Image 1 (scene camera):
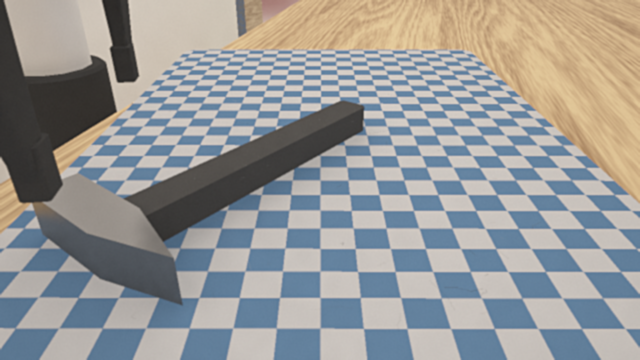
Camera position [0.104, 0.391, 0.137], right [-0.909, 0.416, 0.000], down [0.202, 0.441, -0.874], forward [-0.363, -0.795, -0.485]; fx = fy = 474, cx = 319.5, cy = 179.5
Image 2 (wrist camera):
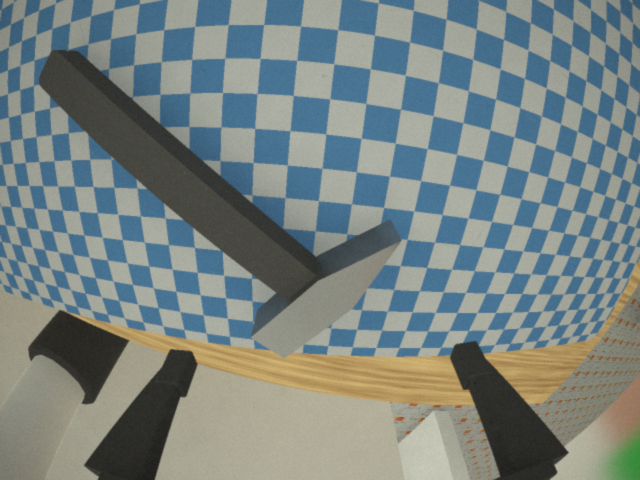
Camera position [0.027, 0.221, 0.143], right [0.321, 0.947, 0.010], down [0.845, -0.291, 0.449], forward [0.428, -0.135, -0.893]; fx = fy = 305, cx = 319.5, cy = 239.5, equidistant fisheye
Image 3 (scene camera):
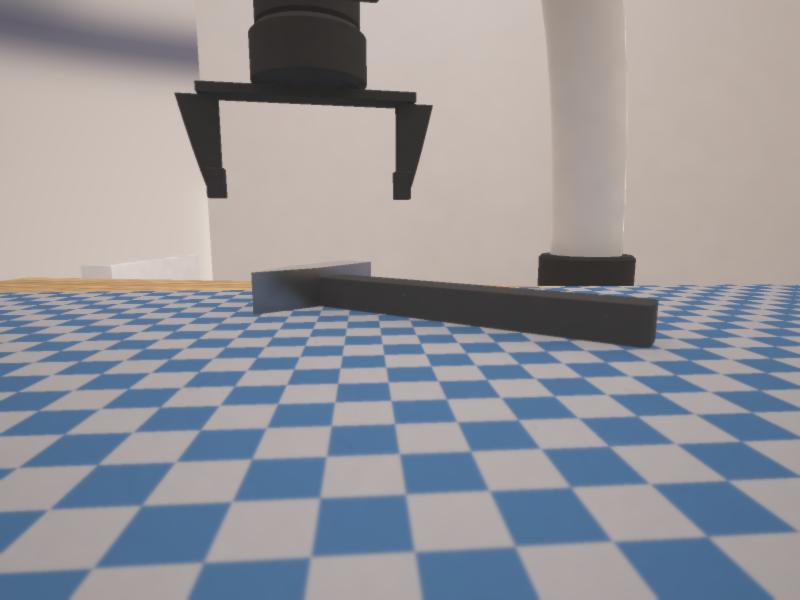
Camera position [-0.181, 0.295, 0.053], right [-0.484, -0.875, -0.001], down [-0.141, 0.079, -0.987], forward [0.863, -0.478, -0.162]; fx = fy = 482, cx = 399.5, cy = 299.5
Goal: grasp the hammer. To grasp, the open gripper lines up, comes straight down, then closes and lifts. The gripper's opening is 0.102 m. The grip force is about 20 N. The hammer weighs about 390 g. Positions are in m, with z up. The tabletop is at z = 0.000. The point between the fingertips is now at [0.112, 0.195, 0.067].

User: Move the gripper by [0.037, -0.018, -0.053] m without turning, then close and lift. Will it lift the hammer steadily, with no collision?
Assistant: No

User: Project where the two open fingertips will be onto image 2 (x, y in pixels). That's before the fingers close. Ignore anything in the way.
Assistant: [229, 338] and [396, 334]

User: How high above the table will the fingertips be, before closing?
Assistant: 0.013 m
